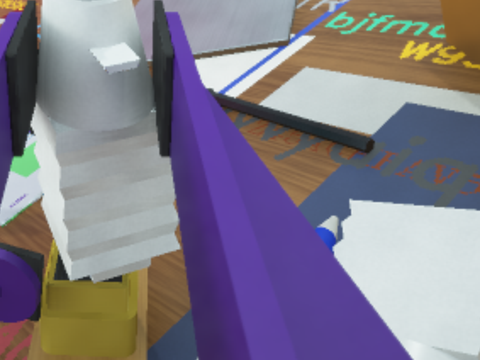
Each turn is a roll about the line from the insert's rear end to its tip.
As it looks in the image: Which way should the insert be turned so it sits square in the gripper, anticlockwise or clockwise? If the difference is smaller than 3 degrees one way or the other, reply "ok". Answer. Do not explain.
clockwise
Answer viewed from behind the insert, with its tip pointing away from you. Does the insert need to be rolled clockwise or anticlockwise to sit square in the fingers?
clockwise
